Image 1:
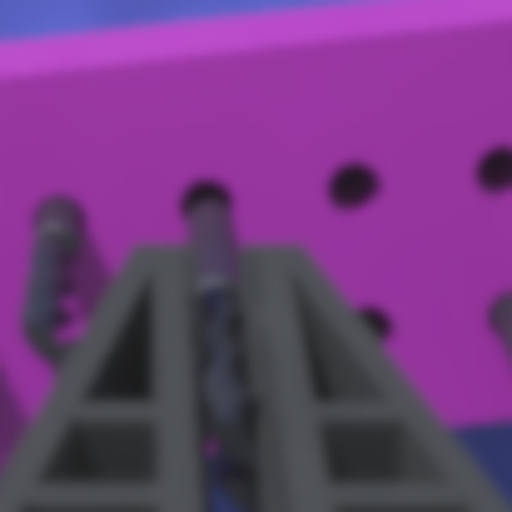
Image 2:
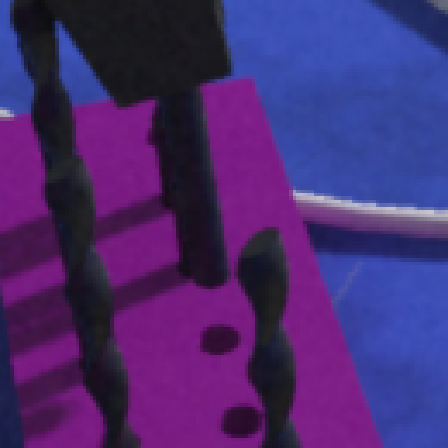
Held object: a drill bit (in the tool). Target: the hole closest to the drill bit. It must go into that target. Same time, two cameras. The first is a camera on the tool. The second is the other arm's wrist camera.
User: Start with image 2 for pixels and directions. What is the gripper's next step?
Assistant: It's lined up and straight, so slide it straight in.
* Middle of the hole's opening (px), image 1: (206, 205)
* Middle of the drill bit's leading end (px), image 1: (210, 224)
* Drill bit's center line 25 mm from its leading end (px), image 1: (220, 313)
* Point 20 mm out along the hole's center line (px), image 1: (215, 260)
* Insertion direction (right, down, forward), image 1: [0.00, -0.23, 0.97]
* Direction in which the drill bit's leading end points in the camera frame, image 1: [0.01, -0.26, 0.97]
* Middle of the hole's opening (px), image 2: (218, 339)
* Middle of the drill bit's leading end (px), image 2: (211, 279)
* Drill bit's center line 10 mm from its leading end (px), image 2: (197, 191)
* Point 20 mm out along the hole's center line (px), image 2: (197, 168)
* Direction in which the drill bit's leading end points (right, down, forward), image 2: [0.07, 0.66, 0.75]
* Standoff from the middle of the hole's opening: 8 mm
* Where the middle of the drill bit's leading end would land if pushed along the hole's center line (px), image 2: (219, 340)
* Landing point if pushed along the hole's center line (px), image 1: (207, 204)
